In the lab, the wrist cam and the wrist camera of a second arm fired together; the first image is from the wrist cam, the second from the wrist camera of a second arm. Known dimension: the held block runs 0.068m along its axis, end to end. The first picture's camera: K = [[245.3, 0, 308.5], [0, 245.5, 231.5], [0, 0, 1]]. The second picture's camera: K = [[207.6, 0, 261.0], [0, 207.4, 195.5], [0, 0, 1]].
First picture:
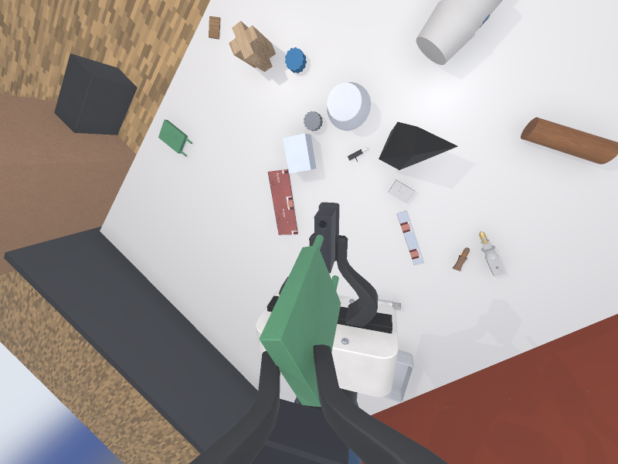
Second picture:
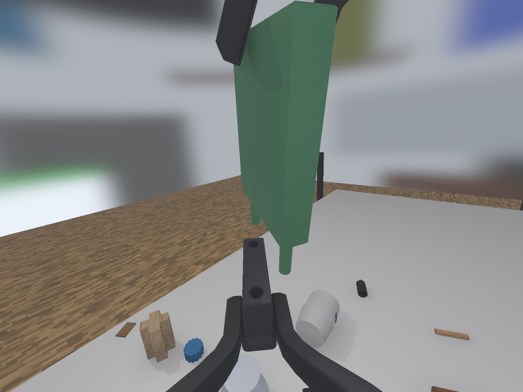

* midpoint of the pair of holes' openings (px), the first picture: [322, 246]
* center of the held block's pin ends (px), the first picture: [328, 258]
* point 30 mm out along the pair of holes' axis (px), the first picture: [310, 273]
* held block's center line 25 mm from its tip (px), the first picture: [319, 289]
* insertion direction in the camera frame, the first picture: [0.26, -0.41, 0.87]
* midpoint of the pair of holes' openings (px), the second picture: [254, 264]
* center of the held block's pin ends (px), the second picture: [268, 243]
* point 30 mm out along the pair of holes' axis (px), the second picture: [251, 199]
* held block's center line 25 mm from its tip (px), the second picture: [268, 188]
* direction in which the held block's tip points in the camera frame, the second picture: [0.01, 0.87, 0.50]
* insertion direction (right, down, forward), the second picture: [0.03, 0.92, 0.39]
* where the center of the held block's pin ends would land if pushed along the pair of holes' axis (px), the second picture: [268, 265]
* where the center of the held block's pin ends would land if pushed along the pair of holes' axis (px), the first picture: [331, 249]
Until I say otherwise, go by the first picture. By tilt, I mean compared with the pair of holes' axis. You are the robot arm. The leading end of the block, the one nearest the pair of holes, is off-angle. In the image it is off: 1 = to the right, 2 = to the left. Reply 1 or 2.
2
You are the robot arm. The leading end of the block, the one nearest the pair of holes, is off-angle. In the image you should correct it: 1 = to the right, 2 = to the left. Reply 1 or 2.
1
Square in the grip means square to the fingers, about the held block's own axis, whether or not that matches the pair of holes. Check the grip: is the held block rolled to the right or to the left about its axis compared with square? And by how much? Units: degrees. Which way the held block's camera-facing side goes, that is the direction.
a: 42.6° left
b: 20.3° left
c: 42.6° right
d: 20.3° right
b
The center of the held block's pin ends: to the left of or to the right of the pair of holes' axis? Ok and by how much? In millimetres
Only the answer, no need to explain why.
5.9 mm right
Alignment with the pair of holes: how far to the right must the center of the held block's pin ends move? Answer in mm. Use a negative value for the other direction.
-5.9
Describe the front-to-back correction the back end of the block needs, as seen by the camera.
Leaning toward the camera
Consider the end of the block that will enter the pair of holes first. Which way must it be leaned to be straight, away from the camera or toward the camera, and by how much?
Away from the camera, 6.4°
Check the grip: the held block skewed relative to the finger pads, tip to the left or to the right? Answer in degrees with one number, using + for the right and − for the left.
19.7
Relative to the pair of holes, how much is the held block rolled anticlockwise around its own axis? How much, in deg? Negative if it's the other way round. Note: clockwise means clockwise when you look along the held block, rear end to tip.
17.0
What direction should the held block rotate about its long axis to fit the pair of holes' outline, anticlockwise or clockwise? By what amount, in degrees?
17.0° clockwise
